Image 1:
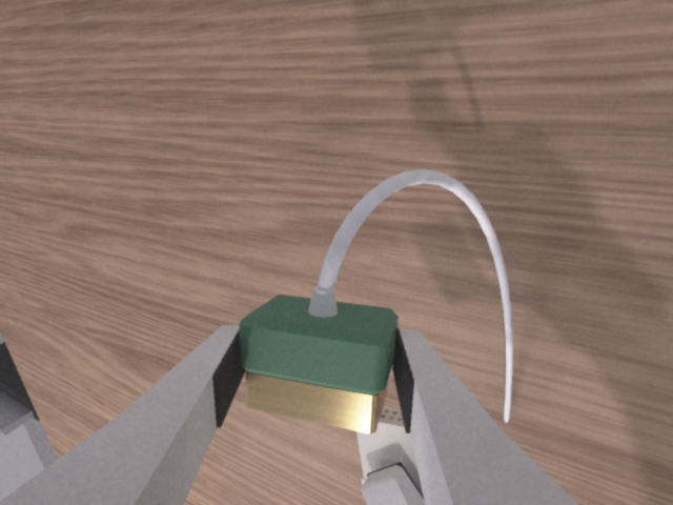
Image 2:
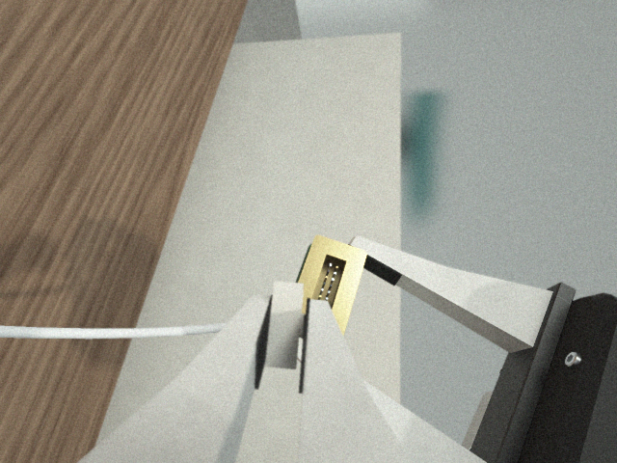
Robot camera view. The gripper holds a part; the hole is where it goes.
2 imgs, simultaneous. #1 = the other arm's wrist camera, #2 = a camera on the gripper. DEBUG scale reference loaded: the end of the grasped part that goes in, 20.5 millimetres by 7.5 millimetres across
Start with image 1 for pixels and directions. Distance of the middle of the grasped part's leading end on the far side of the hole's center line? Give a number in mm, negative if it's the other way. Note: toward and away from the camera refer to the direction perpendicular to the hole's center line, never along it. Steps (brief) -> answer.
Image 1: leading end at (392, 415), hole at (319, 398)
Image 2: leading end at (289, 323), hole at (328, 283)
Let g be the gap along the axis, d the offset away from image 1's camera, and s the offset to the right in image 1
s ≈ 20.1 mm
In image 1 it looks 3.9 mm out along the axis: 0.86 g - 0.51 d + 0.05 s = 3.9
In image 2 it looks -6.0 mm across the axis (right is positive): -1.0 d - 0.07 s = -6.0
Solving: g = 6.1 mm, d = 4.6 mm
=> 4.6
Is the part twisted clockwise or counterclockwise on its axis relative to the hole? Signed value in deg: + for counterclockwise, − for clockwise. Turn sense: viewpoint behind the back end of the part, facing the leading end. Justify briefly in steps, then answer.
Across its leading end, its midline runs from (360, 409) to (429, 421)
Matched to the hole, that would run from (357, 414) to (430, 415)
So it's rolled about 14° counterclockwise
=> 14
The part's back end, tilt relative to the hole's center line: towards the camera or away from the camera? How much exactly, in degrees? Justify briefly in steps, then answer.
Leading end at (392, 415)
10 mm back along its center line: (397, 448)
If it were straight, that would be at (390, 447)
The difference has a component of 0.5 px towards the camera
At about 2.39 px/mm, that's 0.5 / 2.39 = 0.2 mm
Its back end leans asin(0.2 / 10) = 1° that way, so its leading end points away from the camera
=> Towards, 1°
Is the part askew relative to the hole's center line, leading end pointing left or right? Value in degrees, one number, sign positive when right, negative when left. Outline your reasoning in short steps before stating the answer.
Leading end at (392, 415)
10 mm back along its center line: (397, 448)
If it were straight, that would be at (390, 447)
The difference has a component of 7.0 px right
At about 3.6 px/mm, that's 7.0 / 3.6 = 1.9 mm
Its back end leans asin(1.9 / 10) = 11° that way, so its leading end points left
=> -11
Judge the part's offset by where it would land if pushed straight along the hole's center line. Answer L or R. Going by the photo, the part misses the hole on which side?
R
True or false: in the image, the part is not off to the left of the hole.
True
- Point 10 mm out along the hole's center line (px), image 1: (318, 431)
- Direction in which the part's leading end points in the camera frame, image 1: [-0.15, -0.98, -0.14]
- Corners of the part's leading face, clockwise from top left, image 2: (280, 290), (303, 292), (297, 357), (274, 355)
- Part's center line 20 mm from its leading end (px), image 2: (285, 323)
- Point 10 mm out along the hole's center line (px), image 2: (332, 274)
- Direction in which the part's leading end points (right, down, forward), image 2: [0.00, 0.24, 0.97]
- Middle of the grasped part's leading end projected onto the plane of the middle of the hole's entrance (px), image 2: (288, 326)
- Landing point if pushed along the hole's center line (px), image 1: (394, 395)
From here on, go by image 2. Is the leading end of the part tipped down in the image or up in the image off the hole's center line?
Up
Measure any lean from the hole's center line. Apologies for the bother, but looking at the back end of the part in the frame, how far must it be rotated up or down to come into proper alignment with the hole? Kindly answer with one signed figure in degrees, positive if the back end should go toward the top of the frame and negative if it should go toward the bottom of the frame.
+10°
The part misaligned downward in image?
Yes
